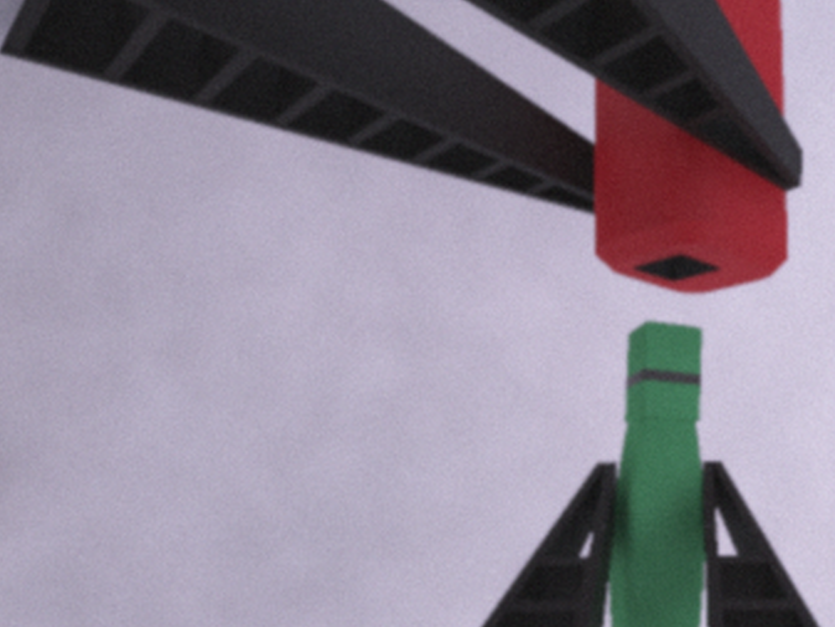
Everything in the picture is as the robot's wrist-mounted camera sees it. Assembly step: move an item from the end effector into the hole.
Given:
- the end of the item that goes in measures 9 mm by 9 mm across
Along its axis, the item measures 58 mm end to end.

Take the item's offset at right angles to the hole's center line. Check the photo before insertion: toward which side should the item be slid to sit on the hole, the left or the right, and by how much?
The right, 2.0 mm
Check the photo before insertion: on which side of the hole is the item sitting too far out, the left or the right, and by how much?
The left, 2.0 mm
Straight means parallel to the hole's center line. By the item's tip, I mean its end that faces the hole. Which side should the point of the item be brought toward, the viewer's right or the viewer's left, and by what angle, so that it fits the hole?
The viewer's left, 2°
